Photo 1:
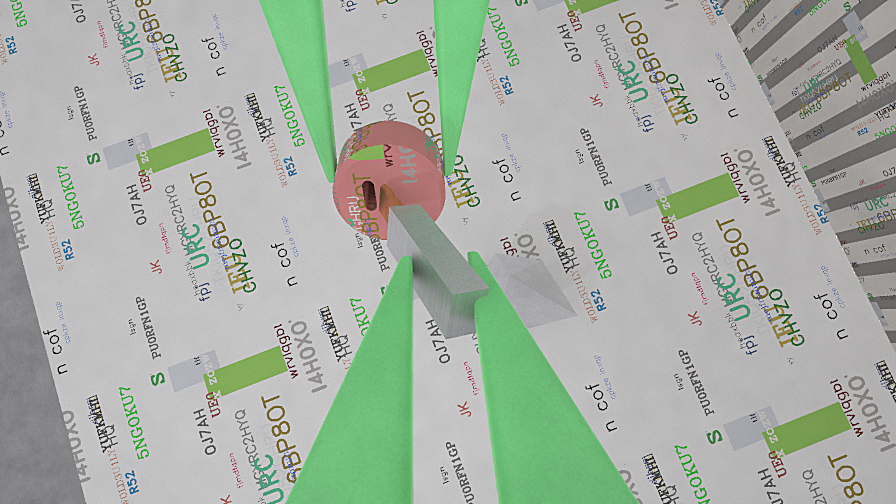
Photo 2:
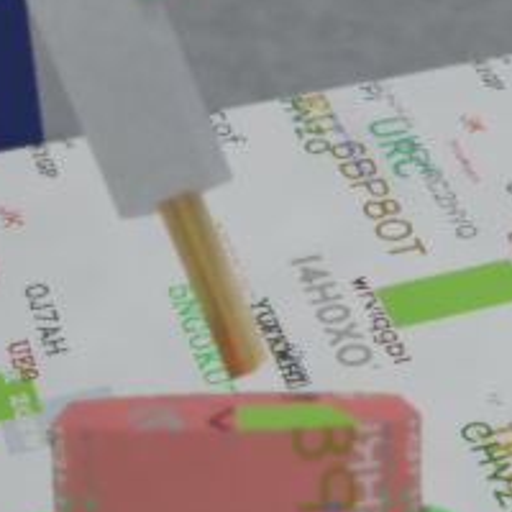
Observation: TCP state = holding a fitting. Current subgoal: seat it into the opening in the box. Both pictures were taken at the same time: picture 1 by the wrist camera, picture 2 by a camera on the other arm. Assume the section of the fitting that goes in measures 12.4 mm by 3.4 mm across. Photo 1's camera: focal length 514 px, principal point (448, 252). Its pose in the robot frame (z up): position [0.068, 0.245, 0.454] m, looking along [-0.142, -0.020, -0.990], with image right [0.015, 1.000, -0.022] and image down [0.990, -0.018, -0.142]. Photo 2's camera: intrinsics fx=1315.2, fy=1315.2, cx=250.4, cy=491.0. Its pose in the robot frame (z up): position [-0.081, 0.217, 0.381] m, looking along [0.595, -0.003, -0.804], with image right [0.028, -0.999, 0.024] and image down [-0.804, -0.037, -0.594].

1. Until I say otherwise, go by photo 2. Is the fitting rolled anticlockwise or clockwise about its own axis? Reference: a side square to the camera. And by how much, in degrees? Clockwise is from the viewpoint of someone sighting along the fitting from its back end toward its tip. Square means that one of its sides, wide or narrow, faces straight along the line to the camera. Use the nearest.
11.2° clockwise
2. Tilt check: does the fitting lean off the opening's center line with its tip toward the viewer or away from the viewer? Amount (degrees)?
3.7° away
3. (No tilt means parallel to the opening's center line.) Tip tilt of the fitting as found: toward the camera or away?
As found, the tip is tilted 3.7° away from the camera.
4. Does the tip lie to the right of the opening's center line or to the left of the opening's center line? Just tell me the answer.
Left
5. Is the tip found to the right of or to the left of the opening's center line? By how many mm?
5.5 mm left
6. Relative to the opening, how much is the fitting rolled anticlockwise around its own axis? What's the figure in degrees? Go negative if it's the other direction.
-10.8
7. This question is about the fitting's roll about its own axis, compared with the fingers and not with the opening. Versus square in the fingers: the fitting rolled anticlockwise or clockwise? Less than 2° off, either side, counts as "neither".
Clockwise
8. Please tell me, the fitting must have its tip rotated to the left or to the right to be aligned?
To the left.
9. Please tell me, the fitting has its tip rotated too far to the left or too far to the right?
Too far to the right.
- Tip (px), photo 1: (383, 198)
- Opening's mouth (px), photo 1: (369, 196)
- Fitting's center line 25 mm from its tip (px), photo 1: (407, 231)
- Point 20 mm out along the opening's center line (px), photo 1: (365, 226)
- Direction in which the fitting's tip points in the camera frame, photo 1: [-0.41, -0.52, 0.75]
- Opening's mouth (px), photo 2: (298, 398)
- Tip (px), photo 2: (250, 369)
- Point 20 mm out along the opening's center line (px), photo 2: (295, 223)
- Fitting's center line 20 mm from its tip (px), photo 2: (182, 205)
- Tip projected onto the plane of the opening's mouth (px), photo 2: (250, 399)
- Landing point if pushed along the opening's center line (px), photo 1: (384, 193)
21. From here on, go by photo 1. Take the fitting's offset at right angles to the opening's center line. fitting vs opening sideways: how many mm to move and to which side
5.3 mm, left
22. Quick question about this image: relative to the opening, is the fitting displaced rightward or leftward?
It's displaced rightward.
